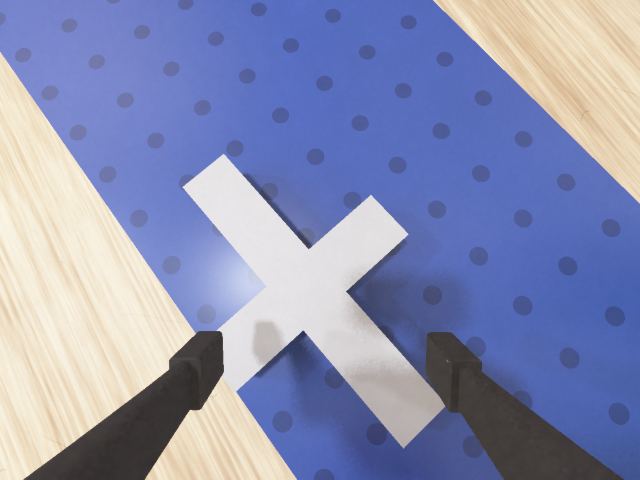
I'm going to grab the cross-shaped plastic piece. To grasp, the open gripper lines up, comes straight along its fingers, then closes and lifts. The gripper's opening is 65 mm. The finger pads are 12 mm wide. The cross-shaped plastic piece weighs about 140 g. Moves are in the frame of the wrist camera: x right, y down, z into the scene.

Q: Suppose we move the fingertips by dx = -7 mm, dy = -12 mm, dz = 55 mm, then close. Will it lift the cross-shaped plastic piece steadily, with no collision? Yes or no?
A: Yes
